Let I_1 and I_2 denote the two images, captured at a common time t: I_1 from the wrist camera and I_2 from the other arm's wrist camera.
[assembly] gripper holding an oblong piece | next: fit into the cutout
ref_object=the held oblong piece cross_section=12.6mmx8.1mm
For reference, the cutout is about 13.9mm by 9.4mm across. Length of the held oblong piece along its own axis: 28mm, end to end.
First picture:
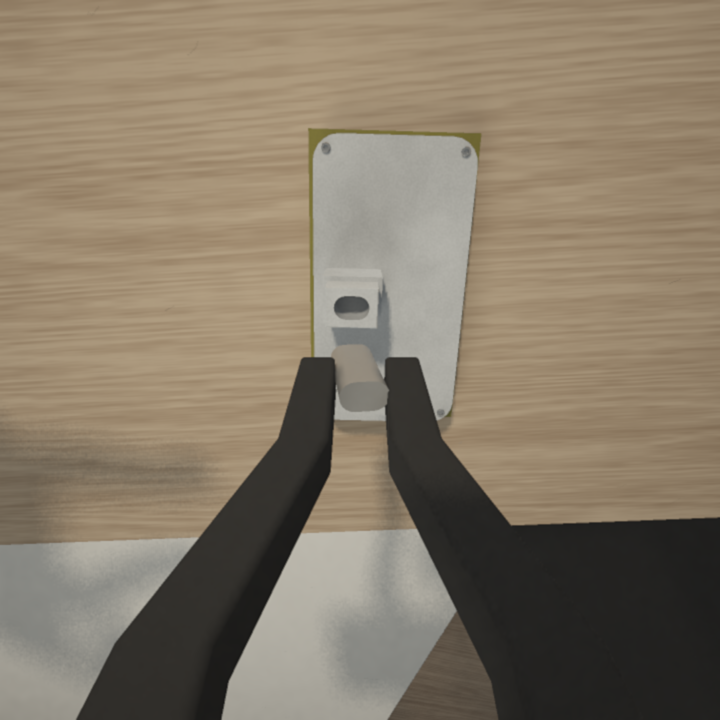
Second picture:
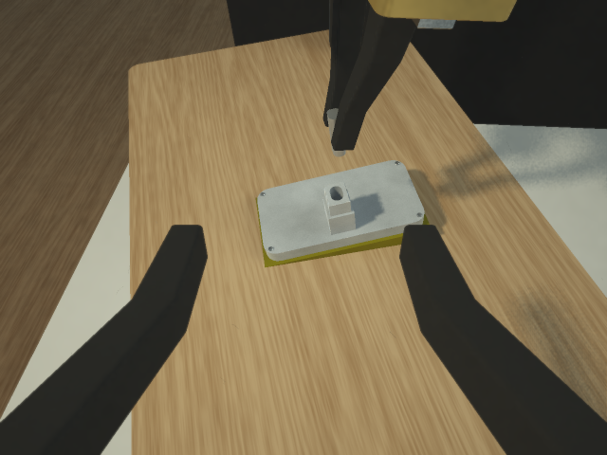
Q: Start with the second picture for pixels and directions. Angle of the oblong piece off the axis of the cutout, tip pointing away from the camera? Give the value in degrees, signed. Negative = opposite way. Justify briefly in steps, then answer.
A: Tip at [338, 151]
20 mm back along its center line: [335, 125]
If it were straight, that would be at [336, 128]
The difference has a component of 2.9 px away from the camera
At about 1.09 px/mm, that's 2.9 / 1.09 = 2.7 mm
Its rear end leans asin(2.7 / 20) = 8° that way, so its tip points towards the camera
=> -8
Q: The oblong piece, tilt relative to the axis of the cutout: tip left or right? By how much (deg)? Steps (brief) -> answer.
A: Tip at [338, 151]
20 mm back along its center line: [335, 125]
If it were straight, that would be at [336, 128]
The difference has a component of 0.3 px left
At about 1.61 px/mm, that's 0.3 / 1.61 = 0.2 mm
Its rear end leans asin(0.2 / 20) = 1° that way, so its tip points right
=> 1 degree right
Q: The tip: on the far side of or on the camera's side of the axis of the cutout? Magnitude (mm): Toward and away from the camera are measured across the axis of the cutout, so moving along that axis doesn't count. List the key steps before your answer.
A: The second picture: tip at [338, 151], cutout at [336, 193]
The first picture: tip at [351, 357], cutout at [351, 308]
Let g be the gap along the axis, d the offset away from the second picture's camera, and s the offset to the right in the second picture
s ≈ 5.2 mm
In the second picture it looks 27.4 mm out along the axis: 0.64 g + 0.77 d - 0.01 s = 27.4
In the first picture it looks 1.0 mm across the axis (right is positive): 1.0 d - 0.07 s = 1.0
Solving: g = 41.3 mm, d = 1.4 mm
=> 1.4 mm to the far side
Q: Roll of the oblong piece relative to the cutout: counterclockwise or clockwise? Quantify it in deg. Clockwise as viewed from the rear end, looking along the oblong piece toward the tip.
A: 2 degrees counterclockwise
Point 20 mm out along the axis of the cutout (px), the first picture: [350, 321]
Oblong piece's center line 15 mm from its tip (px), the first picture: [357, 375]
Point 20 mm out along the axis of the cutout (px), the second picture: [334, 175]
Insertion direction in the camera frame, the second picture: [0.15, 0.57, 0.81]
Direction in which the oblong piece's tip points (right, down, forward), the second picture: [0.16, 0.67, 0.73]
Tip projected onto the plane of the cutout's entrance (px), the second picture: [343, 190]
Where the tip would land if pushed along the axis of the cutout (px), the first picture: [353, 321]
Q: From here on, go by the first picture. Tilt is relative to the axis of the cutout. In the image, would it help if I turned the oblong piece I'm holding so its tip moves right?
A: Yes
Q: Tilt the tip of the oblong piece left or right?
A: Right
